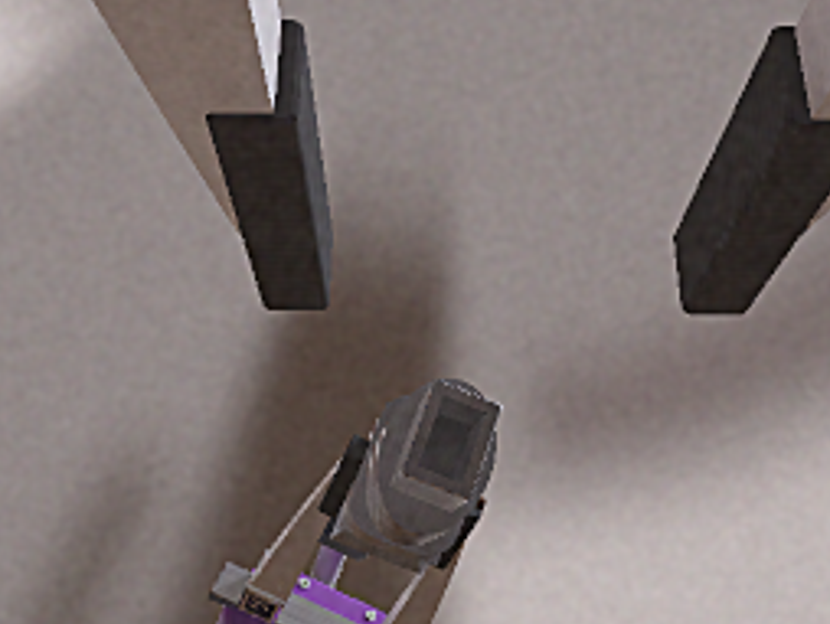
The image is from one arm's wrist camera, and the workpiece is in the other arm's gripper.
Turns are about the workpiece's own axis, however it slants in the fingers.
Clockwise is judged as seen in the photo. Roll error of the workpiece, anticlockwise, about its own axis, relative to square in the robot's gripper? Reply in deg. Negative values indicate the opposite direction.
4
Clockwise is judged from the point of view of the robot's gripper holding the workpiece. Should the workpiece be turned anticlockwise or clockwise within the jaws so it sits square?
anticlockwise
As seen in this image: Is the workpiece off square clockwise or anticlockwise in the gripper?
anticlockwise
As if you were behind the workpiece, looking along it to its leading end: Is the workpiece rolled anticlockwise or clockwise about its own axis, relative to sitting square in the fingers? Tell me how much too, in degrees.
4° clockwise
